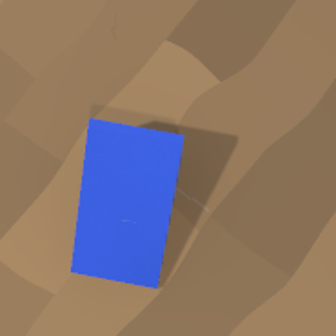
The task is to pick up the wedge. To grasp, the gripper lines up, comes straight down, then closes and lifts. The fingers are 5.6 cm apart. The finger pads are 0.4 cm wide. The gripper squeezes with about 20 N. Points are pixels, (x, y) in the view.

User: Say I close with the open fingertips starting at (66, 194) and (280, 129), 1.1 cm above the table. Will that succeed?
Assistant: Yes
